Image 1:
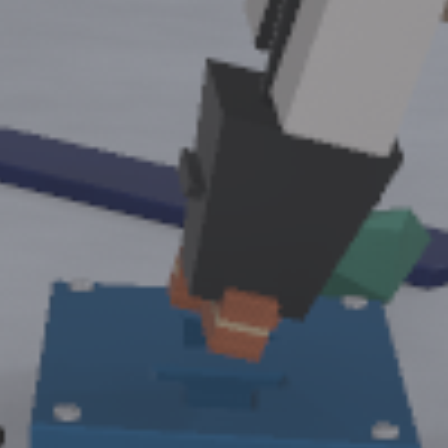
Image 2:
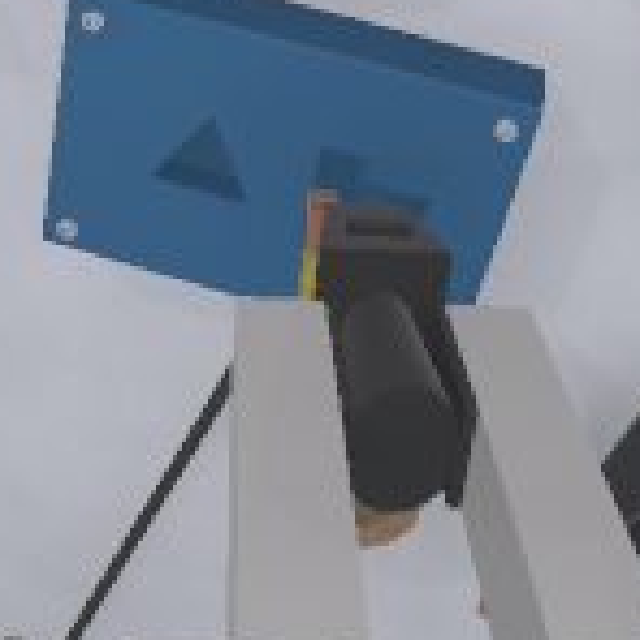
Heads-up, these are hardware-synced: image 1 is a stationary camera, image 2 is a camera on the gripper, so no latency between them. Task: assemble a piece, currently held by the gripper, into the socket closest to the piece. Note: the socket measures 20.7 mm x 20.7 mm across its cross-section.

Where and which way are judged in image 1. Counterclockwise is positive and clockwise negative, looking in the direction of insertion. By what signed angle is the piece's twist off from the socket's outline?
+9°
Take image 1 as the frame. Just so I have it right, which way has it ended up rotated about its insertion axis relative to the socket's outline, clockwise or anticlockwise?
Anticlockwise
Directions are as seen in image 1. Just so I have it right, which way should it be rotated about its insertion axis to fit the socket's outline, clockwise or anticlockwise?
Clockwise
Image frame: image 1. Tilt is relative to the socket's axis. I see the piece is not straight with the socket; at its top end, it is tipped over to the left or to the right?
It is tipped to the right.
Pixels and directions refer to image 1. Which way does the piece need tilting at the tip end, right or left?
Right
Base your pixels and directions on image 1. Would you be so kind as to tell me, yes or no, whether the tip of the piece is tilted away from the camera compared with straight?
Yes
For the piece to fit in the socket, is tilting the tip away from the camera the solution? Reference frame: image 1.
No
